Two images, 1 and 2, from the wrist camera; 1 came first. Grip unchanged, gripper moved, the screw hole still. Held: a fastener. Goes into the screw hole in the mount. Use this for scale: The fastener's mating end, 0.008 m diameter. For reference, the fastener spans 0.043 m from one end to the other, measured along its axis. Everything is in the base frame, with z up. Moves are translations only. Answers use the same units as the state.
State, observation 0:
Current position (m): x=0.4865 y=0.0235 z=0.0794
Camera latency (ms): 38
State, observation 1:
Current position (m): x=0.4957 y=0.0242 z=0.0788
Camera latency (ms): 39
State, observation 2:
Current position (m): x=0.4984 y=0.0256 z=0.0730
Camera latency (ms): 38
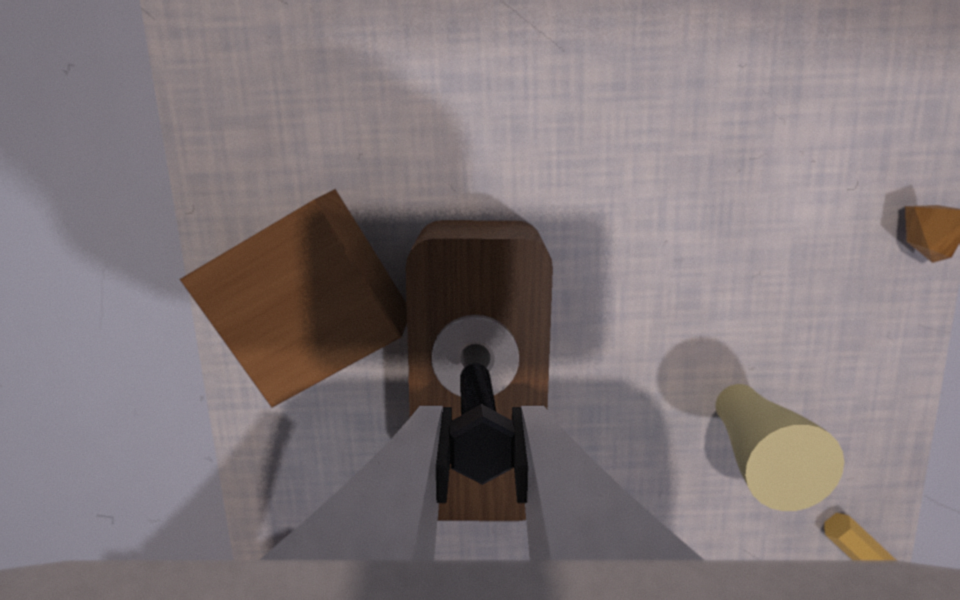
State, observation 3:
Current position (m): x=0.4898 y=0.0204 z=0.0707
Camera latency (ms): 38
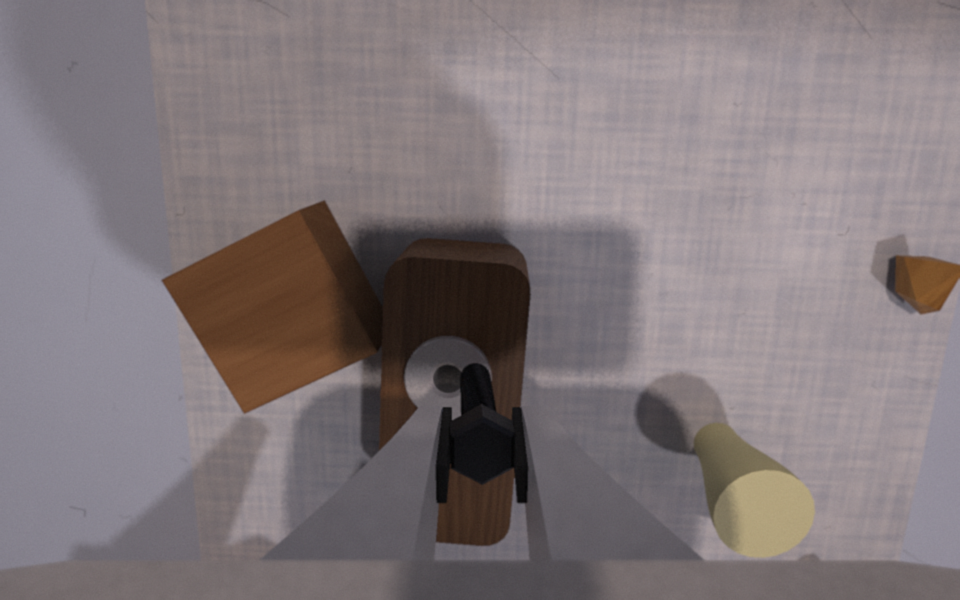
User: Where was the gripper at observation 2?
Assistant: x=0.4984 y=0.0256 z=0.0730
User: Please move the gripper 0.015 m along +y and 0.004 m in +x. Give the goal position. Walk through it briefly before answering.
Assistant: Now at x=0.4898 y=0.0204 z=0.0707
Move by x=0.0040 y=0.0150 z=0.0000
x: 0.4898 + 0.0040 = 0.4938
y: 0.0204 + 0.0150 = 0.0354
z: 0.0707 + 0.0000 = 0.0707
=> x=0.4938 y=0.0354 z=0.0707
